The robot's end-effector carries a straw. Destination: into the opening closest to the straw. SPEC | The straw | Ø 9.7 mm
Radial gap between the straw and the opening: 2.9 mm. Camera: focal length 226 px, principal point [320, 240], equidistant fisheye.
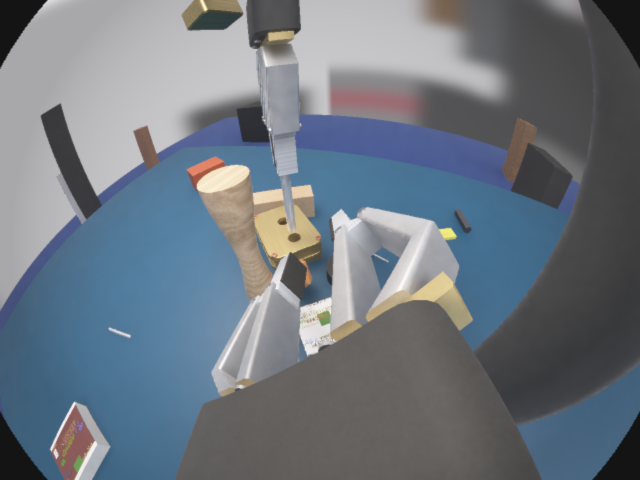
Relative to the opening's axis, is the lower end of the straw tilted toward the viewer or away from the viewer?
toward

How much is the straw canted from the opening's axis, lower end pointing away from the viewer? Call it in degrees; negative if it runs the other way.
-6

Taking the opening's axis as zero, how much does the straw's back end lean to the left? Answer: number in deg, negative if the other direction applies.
-1

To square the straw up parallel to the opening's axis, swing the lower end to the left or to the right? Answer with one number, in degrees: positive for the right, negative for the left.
1
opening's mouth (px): [294, 237]
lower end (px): [292, 229]
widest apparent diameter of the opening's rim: 13 px
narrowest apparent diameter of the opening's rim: 9 px
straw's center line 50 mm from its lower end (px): [286, 188]
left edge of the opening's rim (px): [287, 238]
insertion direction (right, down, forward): [0.04, 0.73, 0.69]
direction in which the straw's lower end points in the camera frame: [0.05, 0.80, 0.60]
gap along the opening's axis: 10.8 mm
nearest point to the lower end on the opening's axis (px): [293, 230]
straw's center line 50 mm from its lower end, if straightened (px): [286, 191]
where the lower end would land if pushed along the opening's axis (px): [293, 236]
